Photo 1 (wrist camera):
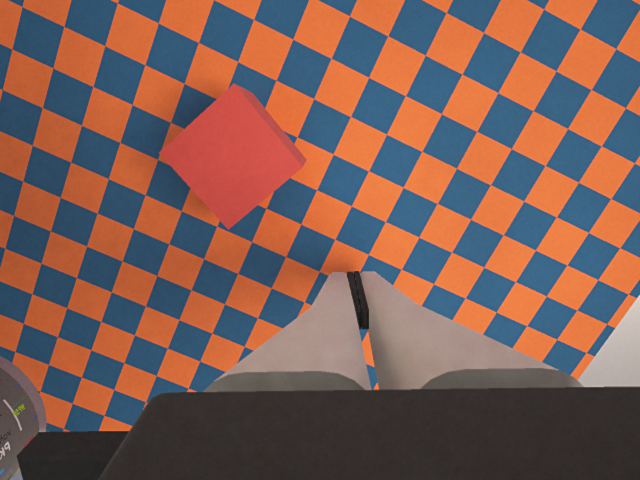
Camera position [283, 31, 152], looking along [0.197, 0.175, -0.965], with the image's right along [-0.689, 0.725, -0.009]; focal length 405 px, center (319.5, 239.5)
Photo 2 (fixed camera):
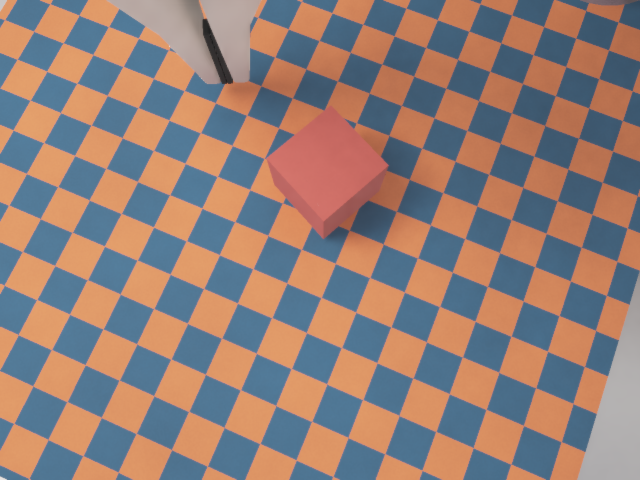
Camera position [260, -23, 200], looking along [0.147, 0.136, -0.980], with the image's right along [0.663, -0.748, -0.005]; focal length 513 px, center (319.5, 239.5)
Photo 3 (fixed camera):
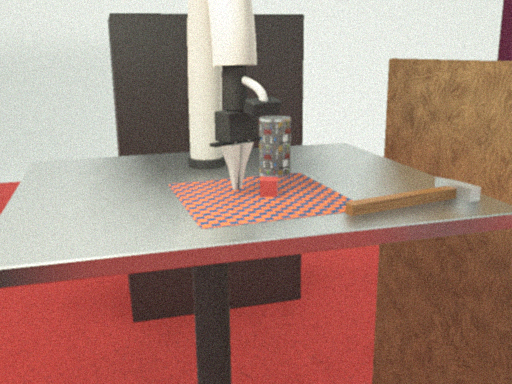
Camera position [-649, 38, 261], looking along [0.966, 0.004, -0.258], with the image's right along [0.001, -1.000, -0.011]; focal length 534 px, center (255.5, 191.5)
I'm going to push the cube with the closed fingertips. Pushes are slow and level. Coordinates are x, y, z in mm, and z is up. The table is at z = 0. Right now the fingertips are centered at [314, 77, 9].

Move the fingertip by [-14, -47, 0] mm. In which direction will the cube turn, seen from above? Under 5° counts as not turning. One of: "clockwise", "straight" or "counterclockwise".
counterclockwise
